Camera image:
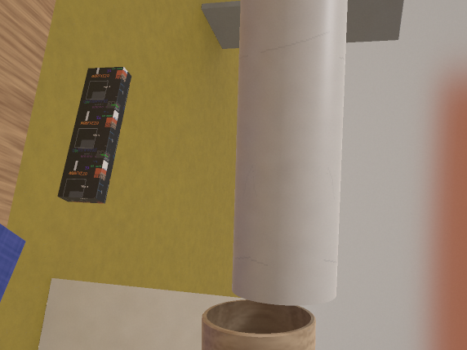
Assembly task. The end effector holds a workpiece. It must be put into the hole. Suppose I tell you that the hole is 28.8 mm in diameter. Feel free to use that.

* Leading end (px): [283, 291]
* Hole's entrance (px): [258, 315]
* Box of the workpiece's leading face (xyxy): [232, 279, 336, 305]
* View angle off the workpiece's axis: 76°
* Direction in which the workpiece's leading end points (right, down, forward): [-0.03, 1.00, 0.04]
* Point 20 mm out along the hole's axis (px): [259, 243]
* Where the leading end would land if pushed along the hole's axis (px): [283, 315]
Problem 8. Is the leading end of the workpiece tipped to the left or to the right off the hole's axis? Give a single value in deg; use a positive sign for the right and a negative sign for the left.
-1
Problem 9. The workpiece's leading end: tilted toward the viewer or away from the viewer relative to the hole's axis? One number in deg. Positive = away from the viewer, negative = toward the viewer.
-1
